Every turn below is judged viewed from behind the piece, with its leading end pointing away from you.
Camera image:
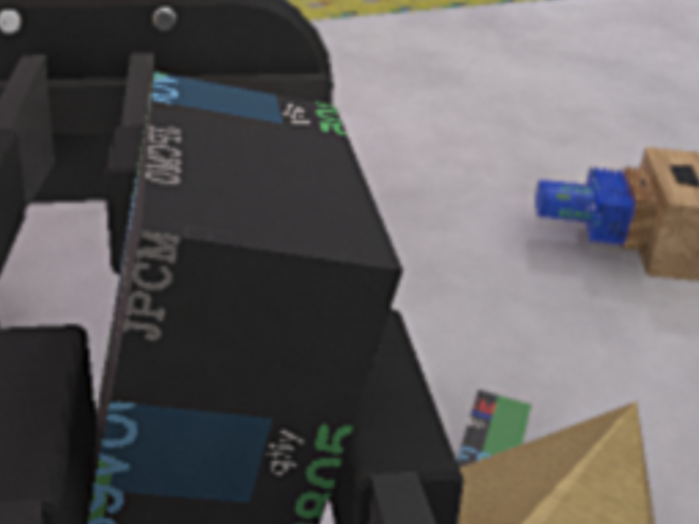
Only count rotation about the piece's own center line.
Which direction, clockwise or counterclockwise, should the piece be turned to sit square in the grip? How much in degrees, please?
Counterclockwise, 12 degrees
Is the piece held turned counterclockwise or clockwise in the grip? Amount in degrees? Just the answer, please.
Clockwise, 12 degrees
